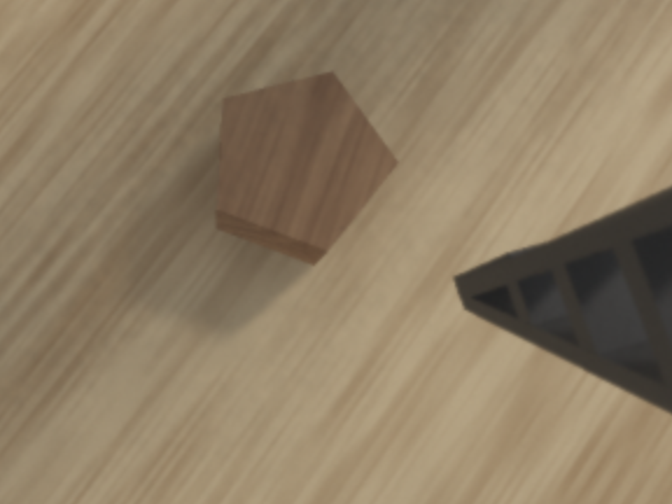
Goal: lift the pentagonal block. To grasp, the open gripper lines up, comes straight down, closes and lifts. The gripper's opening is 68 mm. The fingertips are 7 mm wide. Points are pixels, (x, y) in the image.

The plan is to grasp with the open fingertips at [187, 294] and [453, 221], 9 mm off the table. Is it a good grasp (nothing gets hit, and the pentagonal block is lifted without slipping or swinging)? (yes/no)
no
